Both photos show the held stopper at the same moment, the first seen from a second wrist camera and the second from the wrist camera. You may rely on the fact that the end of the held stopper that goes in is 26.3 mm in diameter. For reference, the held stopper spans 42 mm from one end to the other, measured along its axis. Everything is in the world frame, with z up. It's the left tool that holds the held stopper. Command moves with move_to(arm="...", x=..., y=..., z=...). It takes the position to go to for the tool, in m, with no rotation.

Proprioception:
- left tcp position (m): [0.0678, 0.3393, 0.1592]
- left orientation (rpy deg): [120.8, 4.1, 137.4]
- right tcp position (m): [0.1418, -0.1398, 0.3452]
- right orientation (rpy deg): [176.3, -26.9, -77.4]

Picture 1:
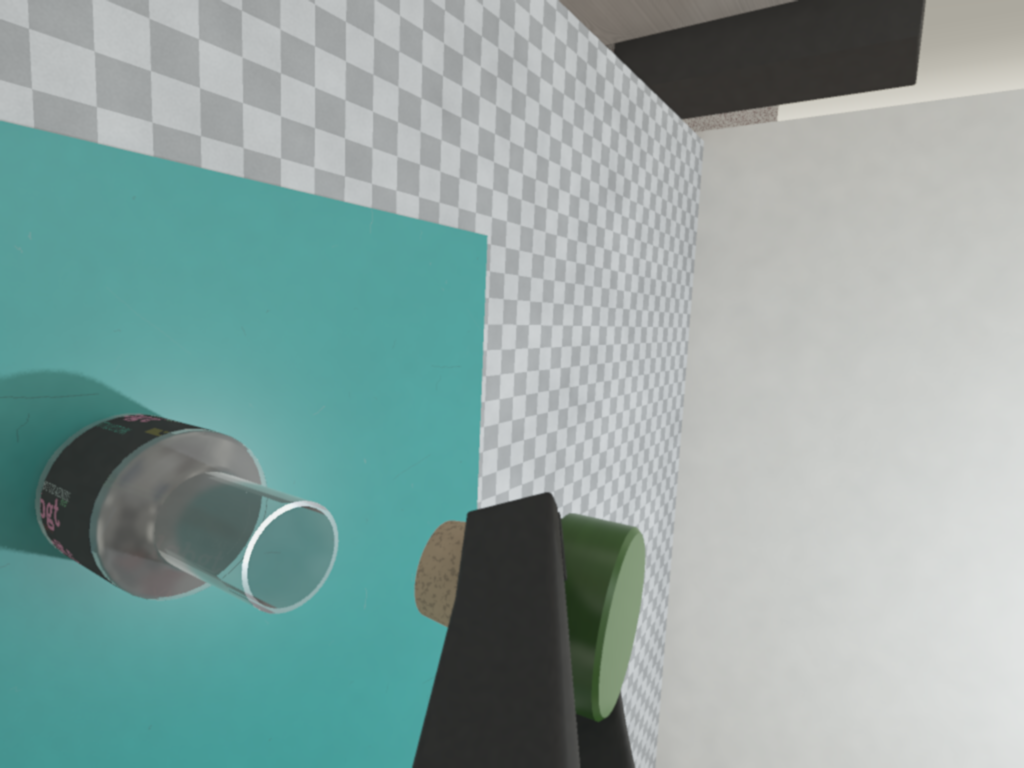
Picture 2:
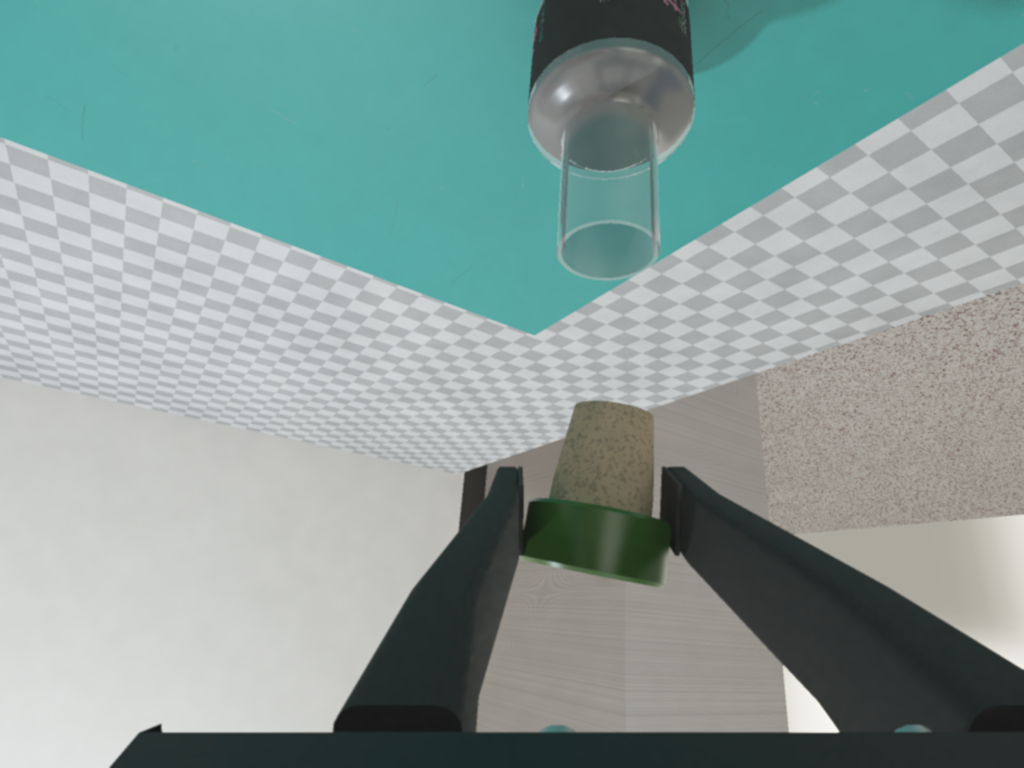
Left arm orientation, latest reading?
[120.8, 4.1, 137.4]

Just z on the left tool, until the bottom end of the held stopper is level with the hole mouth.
move_to(arm="left", x=0.0678, y=0.3393, z=0.1140)
